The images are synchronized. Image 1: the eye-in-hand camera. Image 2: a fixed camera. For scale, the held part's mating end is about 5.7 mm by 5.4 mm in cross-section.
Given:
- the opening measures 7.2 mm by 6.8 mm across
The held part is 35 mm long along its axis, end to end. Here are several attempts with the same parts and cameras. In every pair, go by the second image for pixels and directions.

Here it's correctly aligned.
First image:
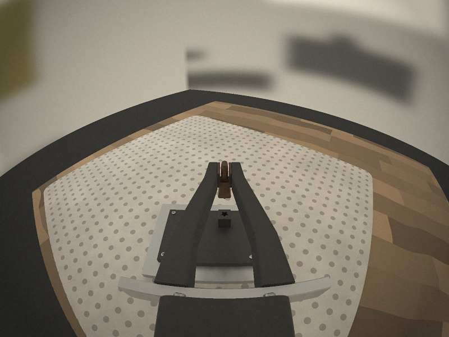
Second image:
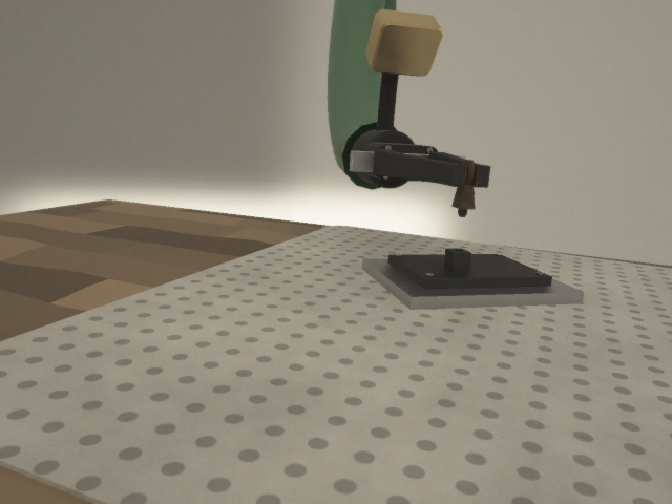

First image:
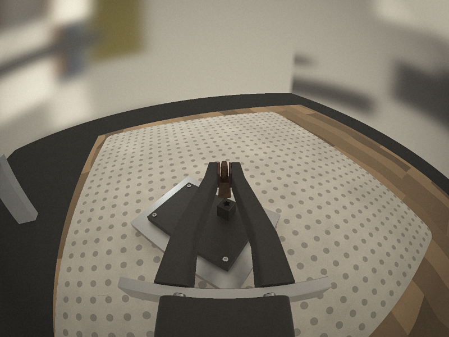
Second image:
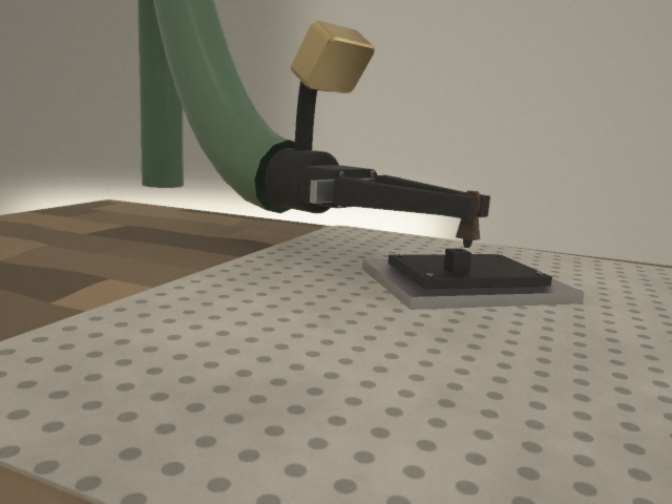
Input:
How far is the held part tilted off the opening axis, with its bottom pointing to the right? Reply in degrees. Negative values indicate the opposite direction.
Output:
0
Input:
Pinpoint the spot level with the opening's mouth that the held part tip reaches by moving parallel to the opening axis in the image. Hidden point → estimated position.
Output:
(466, 251)

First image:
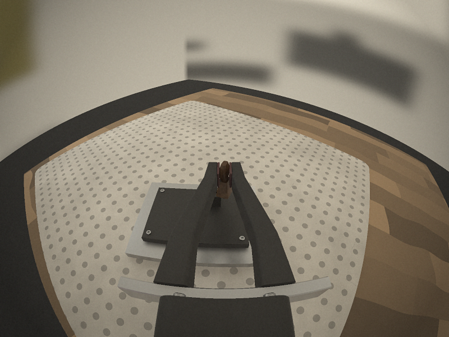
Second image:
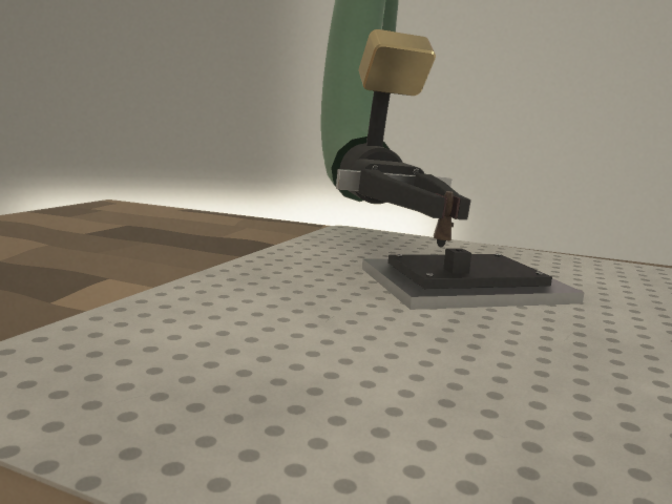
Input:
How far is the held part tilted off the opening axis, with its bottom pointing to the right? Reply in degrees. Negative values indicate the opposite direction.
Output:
-3
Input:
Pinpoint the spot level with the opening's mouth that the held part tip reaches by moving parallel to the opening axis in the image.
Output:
(440, 247)

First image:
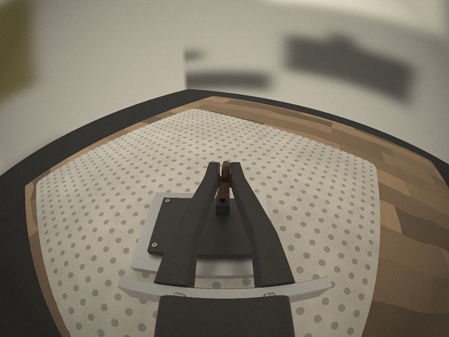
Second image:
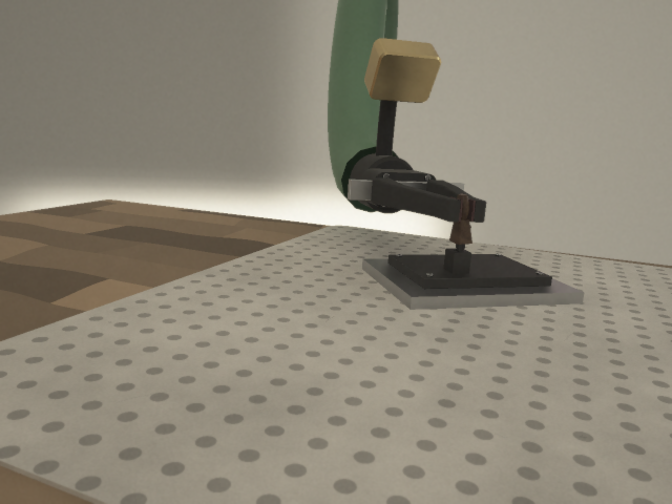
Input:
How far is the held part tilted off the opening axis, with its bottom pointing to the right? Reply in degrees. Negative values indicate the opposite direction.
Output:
+4
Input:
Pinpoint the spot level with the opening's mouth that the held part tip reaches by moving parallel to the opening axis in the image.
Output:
(460, 251)
